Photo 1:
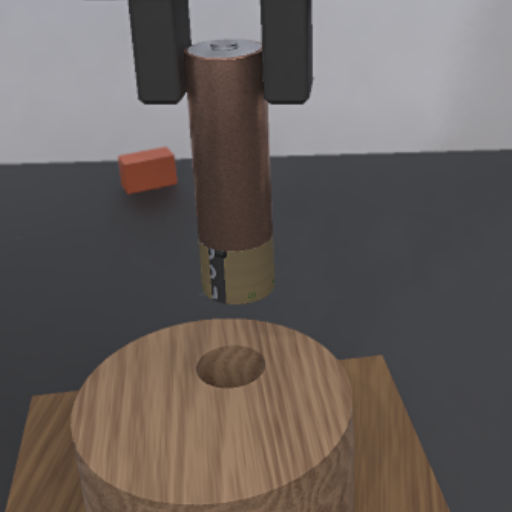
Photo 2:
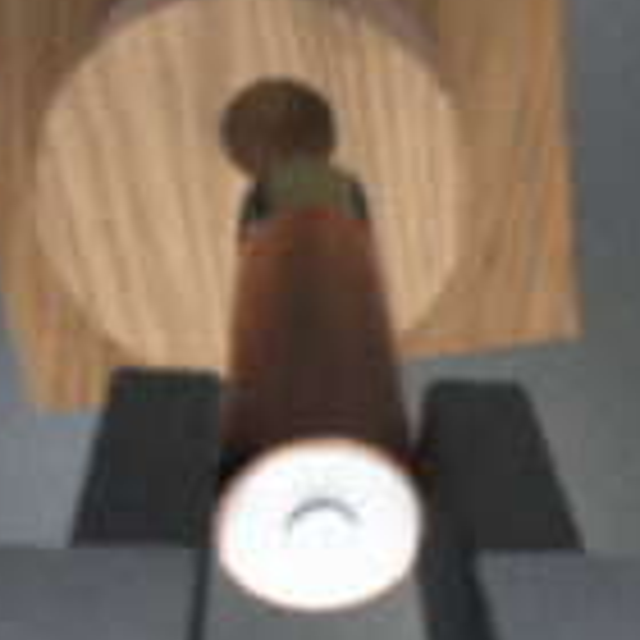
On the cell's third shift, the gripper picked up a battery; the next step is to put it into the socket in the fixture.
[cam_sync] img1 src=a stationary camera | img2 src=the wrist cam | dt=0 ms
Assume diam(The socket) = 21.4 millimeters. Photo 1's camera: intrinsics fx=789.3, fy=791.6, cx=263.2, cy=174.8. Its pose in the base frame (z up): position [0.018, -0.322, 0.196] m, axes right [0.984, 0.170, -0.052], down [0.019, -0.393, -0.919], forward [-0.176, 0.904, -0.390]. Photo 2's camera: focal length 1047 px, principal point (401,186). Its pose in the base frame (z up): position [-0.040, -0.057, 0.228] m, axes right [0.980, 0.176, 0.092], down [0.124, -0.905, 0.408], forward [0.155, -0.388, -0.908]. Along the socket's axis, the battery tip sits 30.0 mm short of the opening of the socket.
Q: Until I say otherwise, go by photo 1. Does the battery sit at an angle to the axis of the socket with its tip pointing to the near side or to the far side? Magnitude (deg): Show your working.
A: If it were straight, the battery would be seen about 59° from end-on
It's seen about 59° from end-on
Its back end leans 59 - 59 = 0°
Answer: 0 degrees
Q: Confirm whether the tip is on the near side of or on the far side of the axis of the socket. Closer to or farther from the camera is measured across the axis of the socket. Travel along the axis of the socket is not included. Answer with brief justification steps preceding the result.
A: Photo 1: tip at (238,285), socket at (230,365)
Photo 2: tip at (305,218), socket at (279,133)
Let g be the gap along the axis, d the offset away from photo 1's camera, and s the offset to the right in photo 1
s ≈ 4.2 mm
In photo 1 it looks 22.2 mm out along the axis: 0.81 g + 0.59 d - 0.01 s = 22.2
In photo 2 it looks 13.3 mm out along the axis: 0.36 g - 0.92 d - 0.14 s = 13.3
Solving: g = 29.9 mm, d = -3.4 mm
Answer: Near side
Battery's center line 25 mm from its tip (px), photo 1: (234,207)
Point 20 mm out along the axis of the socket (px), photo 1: (226,310)
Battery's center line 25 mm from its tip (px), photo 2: (309,297)
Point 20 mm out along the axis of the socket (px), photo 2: (277,177)
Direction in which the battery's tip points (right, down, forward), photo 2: [-0.11, -0.41, 0.91]
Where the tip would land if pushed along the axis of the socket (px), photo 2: (304,147)
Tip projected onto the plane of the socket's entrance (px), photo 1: (245,371)
